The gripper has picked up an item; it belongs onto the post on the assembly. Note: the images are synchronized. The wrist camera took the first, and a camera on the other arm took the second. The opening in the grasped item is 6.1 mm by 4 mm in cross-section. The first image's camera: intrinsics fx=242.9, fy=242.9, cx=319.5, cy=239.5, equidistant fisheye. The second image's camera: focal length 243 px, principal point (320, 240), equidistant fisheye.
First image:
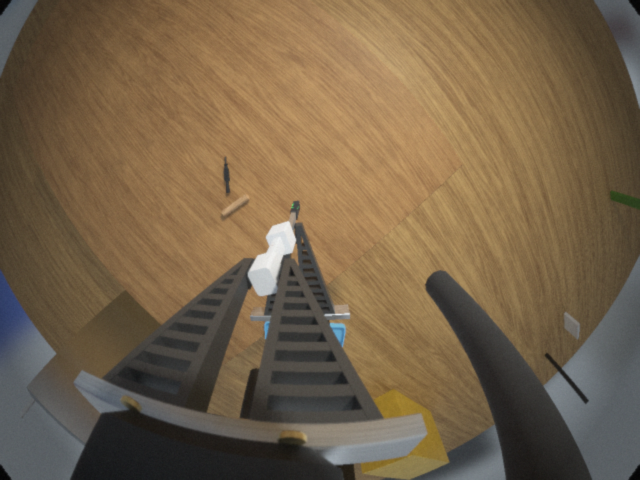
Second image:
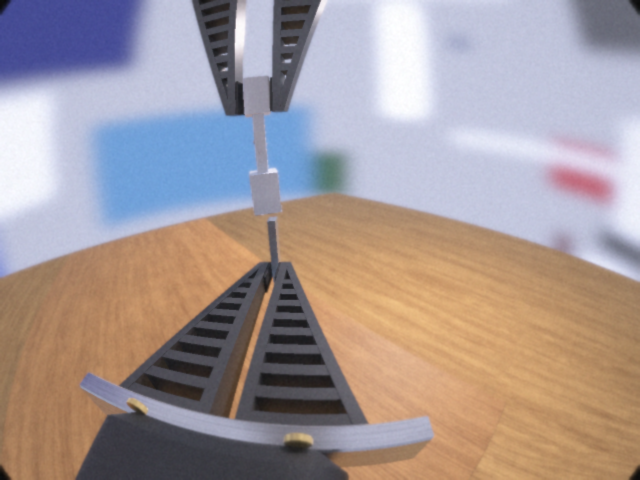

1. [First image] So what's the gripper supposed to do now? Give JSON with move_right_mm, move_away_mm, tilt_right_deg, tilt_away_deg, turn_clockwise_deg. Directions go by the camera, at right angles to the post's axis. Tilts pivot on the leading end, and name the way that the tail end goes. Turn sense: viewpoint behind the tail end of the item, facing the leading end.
{"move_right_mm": 3.0, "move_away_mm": 1.3, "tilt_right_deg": 3, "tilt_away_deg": -1, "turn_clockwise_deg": 15}
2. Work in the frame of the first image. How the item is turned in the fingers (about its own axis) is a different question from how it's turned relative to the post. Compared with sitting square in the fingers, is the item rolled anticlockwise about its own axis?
yes
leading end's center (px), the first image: (284, 233)
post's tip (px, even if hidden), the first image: (288, 234)
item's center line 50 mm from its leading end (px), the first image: (266, 274)
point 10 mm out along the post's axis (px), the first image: (287, 240)
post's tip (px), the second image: (272, 218)
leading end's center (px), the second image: (267, 209)
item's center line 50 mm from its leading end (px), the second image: (256, 94)
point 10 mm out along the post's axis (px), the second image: (270, 196)
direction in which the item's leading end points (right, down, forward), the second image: [0.05, 0.90, 0.42]
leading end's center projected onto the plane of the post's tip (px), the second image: (267, 217)
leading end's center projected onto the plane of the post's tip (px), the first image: (284, 231)
